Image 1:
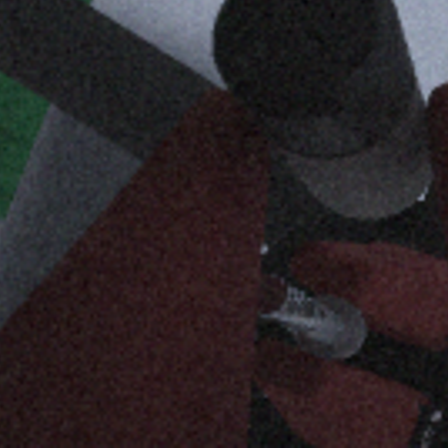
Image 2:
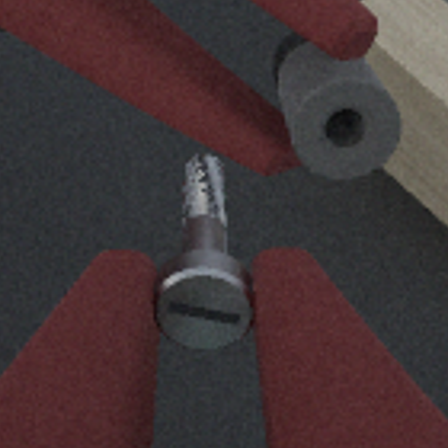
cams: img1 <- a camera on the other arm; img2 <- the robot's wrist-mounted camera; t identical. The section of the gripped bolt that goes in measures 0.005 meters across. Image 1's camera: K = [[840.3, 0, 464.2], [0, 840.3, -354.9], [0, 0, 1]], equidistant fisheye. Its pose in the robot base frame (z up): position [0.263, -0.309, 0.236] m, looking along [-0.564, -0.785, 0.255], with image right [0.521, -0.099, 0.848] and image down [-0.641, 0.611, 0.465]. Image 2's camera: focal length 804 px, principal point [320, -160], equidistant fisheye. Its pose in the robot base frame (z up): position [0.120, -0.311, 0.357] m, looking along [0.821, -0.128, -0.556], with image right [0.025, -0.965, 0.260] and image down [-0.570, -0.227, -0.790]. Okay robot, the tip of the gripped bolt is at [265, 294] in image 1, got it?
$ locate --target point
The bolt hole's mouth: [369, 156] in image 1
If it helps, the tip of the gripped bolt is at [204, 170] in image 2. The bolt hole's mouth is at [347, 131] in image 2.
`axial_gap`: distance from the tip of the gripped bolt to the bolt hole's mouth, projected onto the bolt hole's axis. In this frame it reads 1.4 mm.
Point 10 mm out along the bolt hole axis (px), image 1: [383, 181]
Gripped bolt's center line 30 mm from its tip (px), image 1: [327, 326]
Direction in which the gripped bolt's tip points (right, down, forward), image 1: [-0.07, -0.79, -0.61]
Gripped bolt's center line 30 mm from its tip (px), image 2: [204, 294]
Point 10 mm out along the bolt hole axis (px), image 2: [360, 160]
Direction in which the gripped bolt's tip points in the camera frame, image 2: [-0.13, -0.01, 0.99]
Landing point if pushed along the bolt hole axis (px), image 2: [204, 166]
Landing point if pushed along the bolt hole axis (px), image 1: [262, 292]

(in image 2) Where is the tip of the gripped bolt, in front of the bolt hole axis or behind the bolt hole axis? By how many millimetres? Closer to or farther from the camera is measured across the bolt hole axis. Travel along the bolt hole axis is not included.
Behind, 1.0 mm

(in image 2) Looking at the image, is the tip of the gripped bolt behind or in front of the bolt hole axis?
Behind

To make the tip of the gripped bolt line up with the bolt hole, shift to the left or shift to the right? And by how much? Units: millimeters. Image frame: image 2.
Right, 19.0 mm

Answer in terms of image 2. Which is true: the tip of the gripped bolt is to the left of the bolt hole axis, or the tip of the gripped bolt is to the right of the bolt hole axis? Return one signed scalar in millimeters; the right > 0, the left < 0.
-19.0
